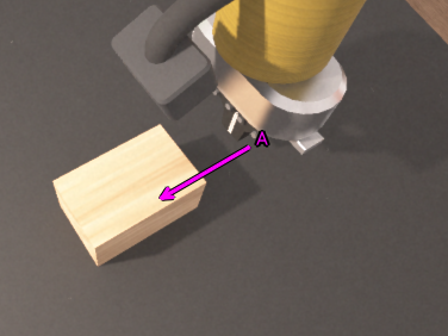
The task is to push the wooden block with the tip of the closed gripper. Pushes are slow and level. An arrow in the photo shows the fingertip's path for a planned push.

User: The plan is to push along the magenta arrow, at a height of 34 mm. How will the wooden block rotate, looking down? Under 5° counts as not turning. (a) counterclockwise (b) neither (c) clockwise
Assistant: c

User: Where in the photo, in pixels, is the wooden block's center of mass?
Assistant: (129, 194)

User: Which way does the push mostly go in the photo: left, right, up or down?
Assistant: left
